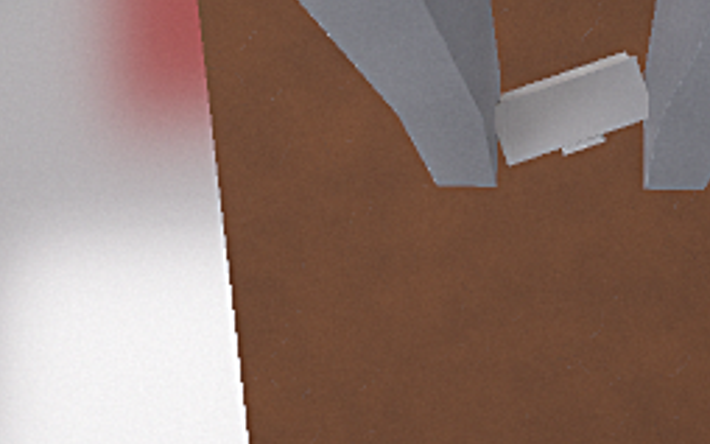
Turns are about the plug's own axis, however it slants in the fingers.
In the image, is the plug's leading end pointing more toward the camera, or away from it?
away
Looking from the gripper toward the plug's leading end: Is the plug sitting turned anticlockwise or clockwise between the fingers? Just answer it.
anticlockwise
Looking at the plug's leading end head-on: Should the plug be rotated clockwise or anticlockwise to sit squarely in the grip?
anticlockwise
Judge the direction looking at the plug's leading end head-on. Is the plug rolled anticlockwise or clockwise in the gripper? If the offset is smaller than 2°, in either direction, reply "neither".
clockwise
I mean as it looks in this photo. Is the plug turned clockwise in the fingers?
no
